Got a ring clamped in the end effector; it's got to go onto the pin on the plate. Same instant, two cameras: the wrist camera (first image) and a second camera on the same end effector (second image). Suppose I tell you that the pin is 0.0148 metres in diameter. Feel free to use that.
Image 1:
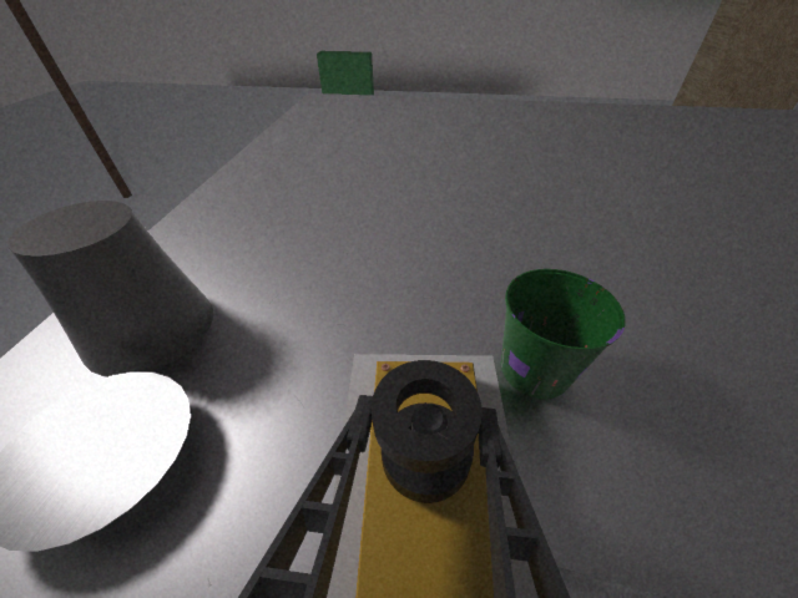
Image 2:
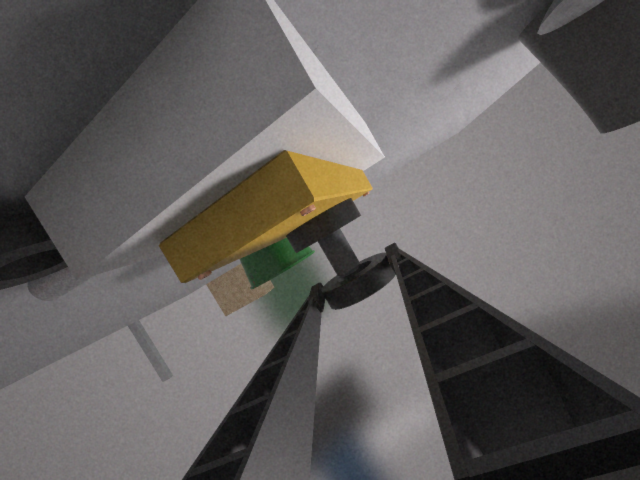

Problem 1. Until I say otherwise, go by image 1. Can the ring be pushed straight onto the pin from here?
Yes. It's lined up and straight, so guide it straight on.
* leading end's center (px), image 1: [425, 418]
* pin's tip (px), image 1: [429, 417]
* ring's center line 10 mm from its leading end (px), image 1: [426, 406]
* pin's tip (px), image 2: [350, 272]
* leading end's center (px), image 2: [353, 271]
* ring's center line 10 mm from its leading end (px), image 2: [361, 286]
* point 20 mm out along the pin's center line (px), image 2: [367, 302]
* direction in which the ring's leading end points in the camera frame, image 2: [-0.51, -0.86, -0.03]
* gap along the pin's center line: 0.2 mm
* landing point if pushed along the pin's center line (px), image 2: [352, 271]
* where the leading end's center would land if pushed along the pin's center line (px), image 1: [425, 419]
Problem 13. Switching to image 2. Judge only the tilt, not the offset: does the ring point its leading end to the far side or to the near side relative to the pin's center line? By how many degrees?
0°
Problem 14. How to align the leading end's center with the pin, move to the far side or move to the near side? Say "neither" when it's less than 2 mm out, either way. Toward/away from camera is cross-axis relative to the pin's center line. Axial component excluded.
neither
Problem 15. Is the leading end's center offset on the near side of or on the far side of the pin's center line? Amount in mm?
1.2 mm to the near side
